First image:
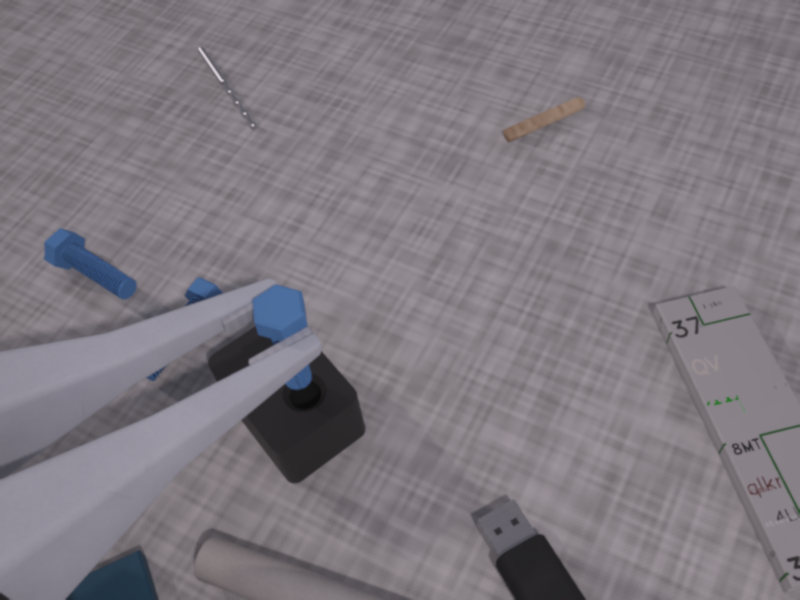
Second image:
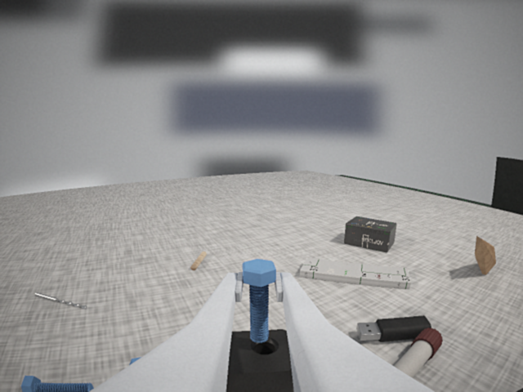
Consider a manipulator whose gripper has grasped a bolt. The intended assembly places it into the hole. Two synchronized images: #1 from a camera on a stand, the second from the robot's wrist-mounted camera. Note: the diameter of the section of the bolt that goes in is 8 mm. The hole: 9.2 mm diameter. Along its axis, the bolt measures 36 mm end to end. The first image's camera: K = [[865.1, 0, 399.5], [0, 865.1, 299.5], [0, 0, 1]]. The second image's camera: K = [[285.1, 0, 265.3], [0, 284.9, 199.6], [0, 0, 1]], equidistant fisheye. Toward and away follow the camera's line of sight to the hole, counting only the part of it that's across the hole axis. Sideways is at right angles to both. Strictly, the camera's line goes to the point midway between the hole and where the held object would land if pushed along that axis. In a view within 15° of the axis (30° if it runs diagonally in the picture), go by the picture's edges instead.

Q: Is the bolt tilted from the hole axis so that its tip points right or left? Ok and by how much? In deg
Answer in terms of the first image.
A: 2 deg left
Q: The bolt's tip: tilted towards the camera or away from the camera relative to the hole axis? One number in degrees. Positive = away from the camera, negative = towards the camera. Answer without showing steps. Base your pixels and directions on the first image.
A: -1
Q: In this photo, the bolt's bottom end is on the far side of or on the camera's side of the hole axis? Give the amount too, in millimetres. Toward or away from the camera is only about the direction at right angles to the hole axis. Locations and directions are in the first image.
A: 2 mm to the far side
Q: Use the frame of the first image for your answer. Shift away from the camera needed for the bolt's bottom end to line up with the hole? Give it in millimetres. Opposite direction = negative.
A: -2
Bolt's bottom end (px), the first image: [298, 378]
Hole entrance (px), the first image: [304, 392]
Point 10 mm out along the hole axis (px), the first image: [298, 375]
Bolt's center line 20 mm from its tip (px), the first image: [287, 339]
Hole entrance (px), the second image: [264, 345]
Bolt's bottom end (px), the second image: [259, 337]
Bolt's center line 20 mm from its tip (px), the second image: [259, 299]
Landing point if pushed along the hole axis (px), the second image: [259, 345]
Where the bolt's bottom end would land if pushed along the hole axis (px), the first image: [300, 385]
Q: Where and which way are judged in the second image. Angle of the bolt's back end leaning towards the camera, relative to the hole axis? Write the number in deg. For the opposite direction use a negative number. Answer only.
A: -2
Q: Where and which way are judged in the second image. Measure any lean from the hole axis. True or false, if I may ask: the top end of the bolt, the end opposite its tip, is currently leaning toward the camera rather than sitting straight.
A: False
